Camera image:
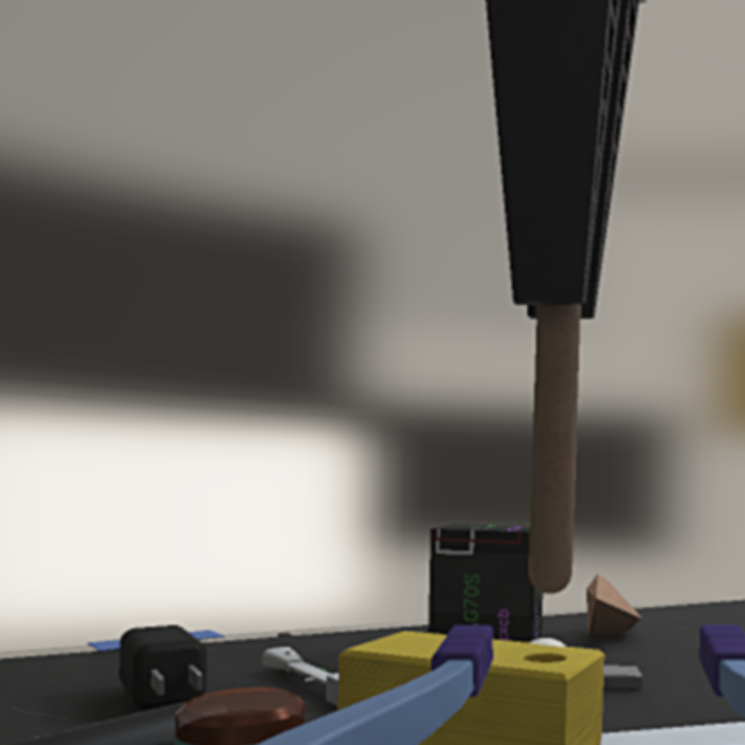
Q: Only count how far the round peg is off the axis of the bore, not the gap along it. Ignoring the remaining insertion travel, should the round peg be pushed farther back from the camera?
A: Yes.
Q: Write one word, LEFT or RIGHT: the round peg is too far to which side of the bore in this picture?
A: RIGHT
